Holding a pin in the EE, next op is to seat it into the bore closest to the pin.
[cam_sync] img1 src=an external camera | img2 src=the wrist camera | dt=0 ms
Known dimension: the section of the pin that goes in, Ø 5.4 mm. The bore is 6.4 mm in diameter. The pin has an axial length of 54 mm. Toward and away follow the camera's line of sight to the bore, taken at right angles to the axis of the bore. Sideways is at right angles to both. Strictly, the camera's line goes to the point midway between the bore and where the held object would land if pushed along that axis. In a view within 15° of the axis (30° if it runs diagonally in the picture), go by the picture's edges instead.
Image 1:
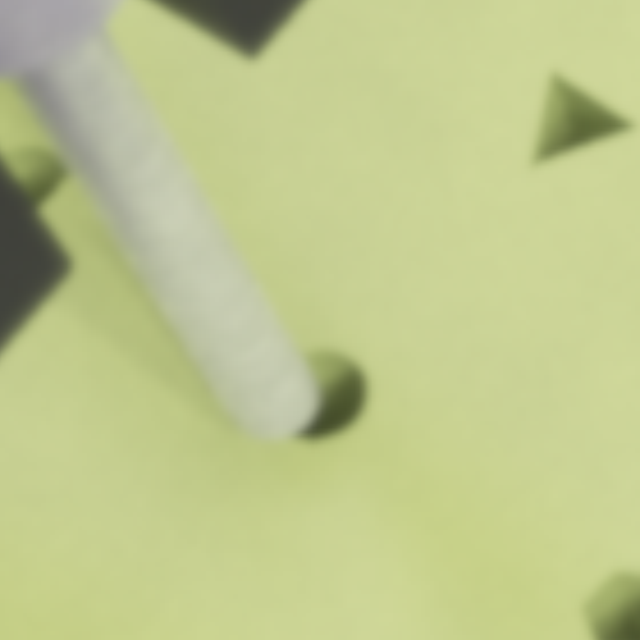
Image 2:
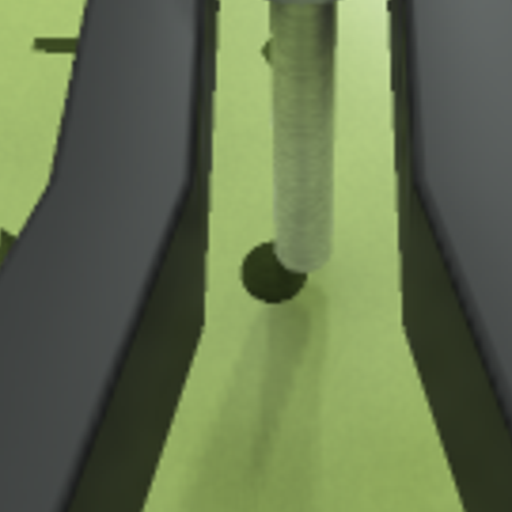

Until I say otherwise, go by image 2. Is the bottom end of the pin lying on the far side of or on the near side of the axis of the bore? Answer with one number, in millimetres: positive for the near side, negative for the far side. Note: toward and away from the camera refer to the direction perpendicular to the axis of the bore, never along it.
-0.1

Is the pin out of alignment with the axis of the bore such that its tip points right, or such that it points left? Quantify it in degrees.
1.5° left

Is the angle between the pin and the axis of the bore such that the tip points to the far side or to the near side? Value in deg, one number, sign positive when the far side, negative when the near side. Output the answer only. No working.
+0.1
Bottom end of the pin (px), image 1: (274, 399)
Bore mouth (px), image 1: (317, 394)
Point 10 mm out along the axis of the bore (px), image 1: (272, 311)
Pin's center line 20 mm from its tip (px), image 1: (165, 226)
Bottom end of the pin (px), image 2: (303, 246)
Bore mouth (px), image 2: (274, 271)
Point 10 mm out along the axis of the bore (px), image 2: (270, 213)
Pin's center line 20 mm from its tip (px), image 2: (303, 119)
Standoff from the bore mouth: 4.0 mm
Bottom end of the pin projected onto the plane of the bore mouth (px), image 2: (304, 268)
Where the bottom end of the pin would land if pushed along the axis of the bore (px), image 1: (292, 431)

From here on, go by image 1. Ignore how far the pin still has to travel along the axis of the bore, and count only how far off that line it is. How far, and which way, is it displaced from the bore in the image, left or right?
2.5 mm left

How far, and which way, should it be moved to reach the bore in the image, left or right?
2.5 mm right

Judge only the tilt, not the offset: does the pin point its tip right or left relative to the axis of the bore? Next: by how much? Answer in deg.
1.3° right
